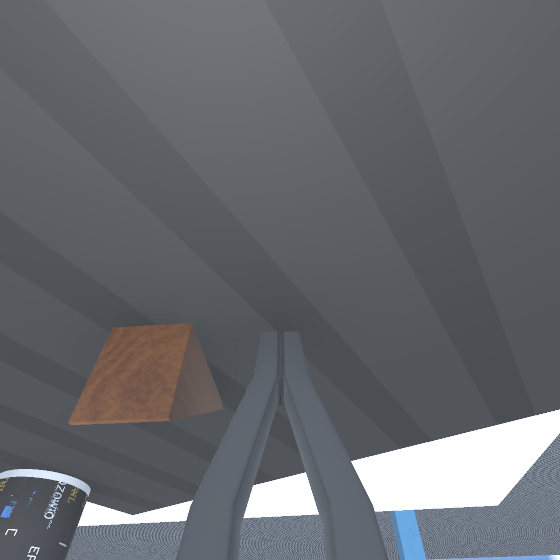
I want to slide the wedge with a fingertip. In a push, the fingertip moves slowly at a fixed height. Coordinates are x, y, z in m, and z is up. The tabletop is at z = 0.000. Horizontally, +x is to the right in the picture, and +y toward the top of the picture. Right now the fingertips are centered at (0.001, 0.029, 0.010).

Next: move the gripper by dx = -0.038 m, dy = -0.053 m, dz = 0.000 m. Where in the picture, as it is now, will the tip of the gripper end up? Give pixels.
(204, 412)

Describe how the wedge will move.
It slides, and turns clockwise by about 20° (seen from above).

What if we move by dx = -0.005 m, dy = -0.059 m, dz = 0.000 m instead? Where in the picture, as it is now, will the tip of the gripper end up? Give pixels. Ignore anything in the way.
(270, 418)

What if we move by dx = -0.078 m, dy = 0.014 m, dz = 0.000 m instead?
(68, 323)

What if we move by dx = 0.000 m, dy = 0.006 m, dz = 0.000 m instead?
(280, 337)

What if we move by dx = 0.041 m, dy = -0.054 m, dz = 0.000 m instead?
(362, 413)
